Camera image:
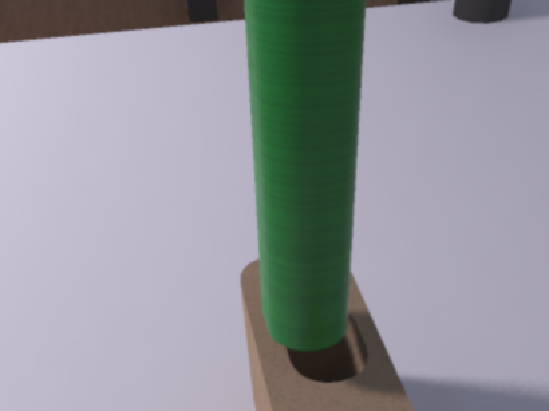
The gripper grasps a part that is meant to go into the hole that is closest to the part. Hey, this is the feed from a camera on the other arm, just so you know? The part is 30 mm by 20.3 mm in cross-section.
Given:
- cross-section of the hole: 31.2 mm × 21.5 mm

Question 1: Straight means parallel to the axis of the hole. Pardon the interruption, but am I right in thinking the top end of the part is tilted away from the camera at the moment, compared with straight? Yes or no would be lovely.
Yes
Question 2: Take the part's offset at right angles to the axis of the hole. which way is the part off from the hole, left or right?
left
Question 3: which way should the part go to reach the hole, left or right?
right
